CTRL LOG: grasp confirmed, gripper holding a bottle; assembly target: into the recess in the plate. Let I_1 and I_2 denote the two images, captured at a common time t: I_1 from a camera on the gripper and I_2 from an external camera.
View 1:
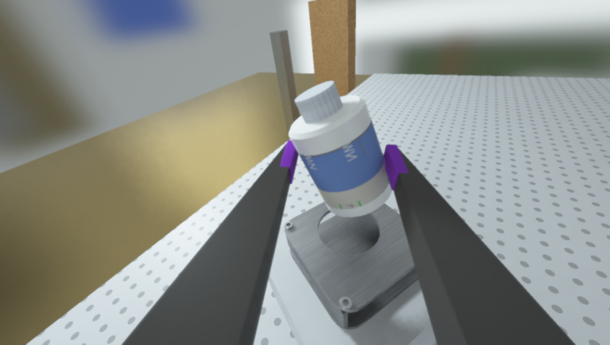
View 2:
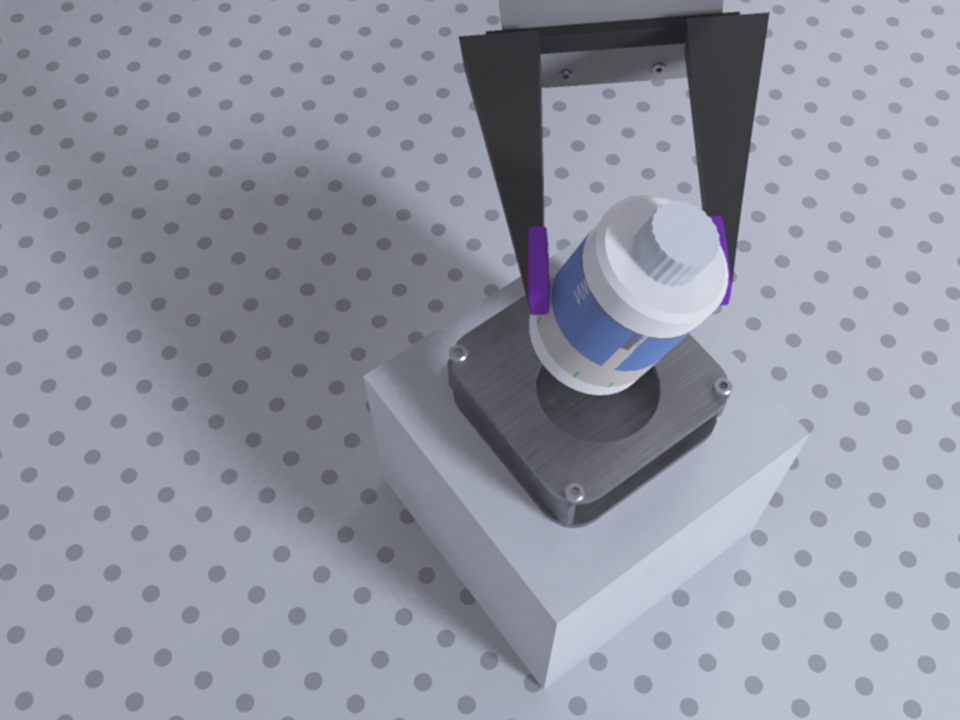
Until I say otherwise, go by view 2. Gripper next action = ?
Tilt the bottle's upper end 19° to the left, pivoting on its leading end. Shift the bottle 6.6 mm to the right. Then guide it straight in.

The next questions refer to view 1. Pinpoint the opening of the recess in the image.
(348, 227)

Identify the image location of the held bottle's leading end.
(358, 194)

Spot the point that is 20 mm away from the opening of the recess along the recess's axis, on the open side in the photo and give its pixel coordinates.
(347, 207)

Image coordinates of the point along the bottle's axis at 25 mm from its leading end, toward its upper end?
(344, 162)

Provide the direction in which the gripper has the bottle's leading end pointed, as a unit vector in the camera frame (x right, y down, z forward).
[0.43, 0.78, 0.46]

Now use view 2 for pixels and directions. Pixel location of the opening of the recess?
(598, 385)

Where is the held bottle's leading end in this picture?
(586, 338)

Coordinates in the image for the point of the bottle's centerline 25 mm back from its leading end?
(619, 303)

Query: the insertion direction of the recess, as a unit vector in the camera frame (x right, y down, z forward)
[0.00, 0.48, 0.88]

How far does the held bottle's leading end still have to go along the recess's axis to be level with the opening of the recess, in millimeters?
32.3 mm

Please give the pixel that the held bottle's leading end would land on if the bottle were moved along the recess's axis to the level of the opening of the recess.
(579, 383)

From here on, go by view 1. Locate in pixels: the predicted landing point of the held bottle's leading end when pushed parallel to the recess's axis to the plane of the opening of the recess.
(357, 228)
